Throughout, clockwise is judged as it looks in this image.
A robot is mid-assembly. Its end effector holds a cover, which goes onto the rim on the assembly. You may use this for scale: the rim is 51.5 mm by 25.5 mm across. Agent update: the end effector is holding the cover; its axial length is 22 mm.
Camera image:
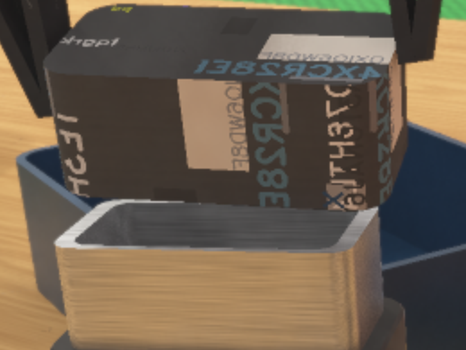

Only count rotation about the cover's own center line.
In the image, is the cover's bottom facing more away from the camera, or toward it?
Away

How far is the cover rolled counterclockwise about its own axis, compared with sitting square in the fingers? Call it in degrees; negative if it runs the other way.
-5
